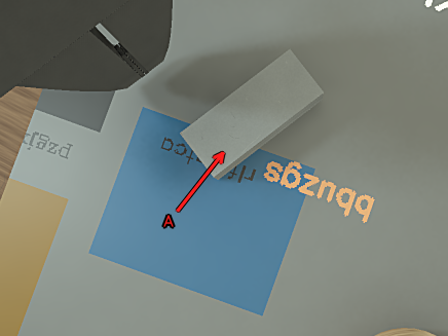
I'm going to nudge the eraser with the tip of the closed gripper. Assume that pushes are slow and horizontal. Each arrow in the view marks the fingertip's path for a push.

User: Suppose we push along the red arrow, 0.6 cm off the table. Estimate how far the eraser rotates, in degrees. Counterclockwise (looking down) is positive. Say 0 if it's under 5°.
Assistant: 0
